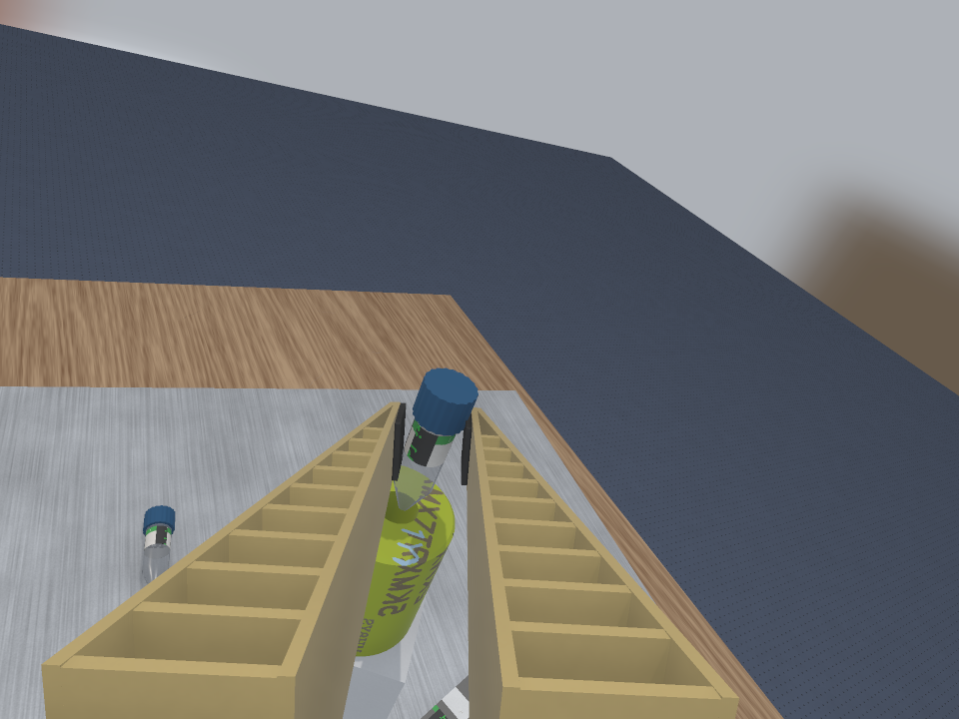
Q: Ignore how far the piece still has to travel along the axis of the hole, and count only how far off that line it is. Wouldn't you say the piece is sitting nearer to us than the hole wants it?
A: Yes
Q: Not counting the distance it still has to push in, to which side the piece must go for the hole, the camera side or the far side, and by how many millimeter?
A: To the far side, 4 mm.
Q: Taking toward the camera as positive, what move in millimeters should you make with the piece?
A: -4 mm
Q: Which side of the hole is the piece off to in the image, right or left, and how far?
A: Right, 1 mm
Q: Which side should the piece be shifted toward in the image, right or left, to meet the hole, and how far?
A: Left, 1 mm
